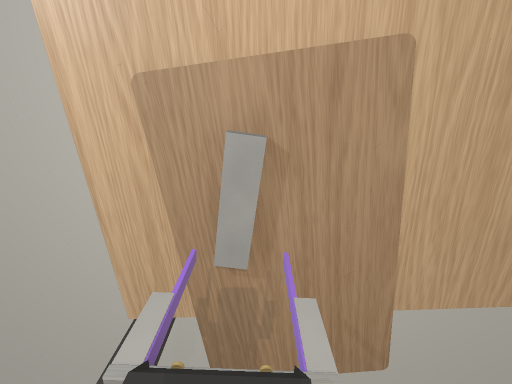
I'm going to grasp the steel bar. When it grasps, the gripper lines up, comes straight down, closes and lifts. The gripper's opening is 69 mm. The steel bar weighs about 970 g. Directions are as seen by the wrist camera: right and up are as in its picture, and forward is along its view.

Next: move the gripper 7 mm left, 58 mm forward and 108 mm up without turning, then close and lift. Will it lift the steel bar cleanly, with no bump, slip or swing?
No.
